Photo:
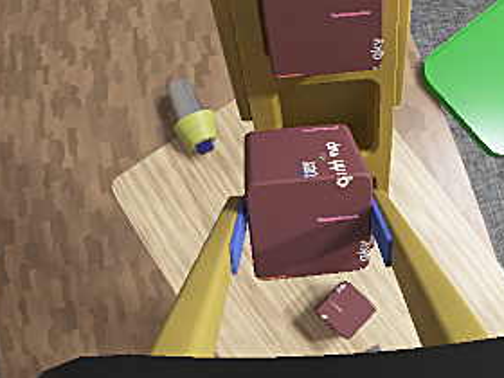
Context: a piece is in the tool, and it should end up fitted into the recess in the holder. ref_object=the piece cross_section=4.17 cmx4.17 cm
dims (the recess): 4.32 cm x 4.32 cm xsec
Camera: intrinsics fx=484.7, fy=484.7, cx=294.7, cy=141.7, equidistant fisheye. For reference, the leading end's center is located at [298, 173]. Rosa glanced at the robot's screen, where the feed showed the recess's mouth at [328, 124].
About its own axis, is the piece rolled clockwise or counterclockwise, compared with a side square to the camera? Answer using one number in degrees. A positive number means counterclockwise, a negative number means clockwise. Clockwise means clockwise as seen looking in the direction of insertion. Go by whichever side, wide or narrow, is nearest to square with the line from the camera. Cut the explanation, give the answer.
-8
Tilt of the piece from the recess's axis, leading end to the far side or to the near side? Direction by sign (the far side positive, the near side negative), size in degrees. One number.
+17
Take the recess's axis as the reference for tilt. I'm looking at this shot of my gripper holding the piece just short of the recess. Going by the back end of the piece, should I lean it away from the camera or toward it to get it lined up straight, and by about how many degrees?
Away from the camera, 17°
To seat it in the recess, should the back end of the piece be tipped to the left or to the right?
left
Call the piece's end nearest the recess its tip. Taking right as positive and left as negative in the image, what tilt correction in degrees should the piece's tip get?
5°
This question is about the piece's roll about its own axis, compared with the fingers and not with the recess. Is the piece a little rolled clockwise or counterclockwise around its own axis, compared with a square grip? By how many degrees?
counterclockwise, 1 degree
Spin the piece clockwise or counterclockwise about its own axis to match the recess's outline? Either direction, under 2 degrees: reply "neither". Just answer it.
counterclockwise
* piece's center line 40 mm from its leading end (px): [311, 230]
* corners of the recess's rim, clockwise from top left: [275, 91], [376, 81], [374, 153], [285, 162]
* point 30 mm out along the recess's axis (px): [336, 172]
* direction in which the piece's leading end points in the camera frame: [-0.10, -0.43, 0.90]
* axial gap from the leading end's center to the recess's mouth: 28.7 mm
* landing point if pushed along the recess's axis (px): [294, 126]
